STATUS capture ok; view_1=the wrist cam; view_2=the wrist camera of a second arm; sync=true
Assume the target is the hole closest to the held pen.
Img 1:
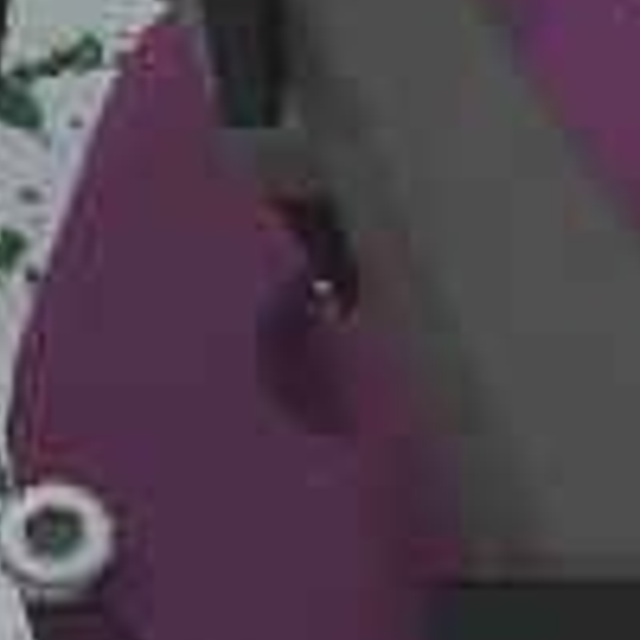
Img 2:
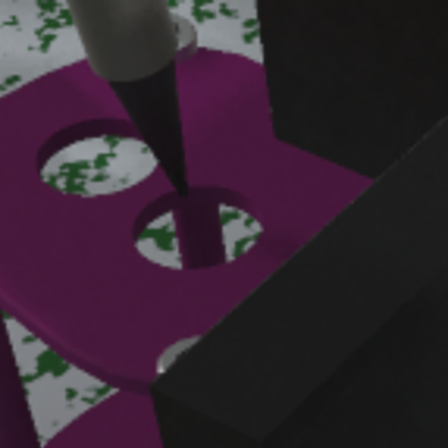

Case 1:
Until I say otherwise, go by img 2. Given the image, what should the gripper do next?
Tilt the held pen's tail end 7° right and 3° away from the camera, pivoting on its leading end. Then push it straight in.

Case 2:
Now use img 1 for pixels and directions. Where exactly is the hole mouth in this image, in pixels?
(363, 346)

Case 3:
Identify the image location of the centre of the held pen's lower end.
(352, 306)

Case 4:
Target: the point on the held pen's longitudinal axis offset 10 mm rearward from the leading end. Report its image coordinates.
(321, 195)

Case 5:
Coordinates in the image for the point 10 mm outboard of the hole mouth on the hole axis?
(358, 248)

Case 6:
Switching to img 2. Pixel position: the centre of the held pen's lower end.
(184, 195)

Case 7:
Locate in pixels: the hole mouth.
(197, 226)

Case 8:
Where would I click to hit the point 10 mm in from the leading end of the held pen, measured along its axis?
(151, 100)

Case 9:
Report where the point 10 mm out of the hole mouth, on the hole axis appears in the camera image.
(180, 129)

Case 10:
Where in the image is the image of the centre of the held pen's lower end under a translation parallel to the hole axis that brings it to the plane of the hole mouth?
(189, 228)

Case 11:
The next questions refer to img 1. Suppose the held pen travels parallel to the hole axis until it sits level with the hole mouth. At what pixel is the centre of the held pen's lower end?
(354, 339)

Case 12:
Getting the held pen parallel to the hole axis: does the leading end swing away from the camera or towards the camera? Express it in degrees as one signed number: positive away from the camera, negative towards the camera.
4
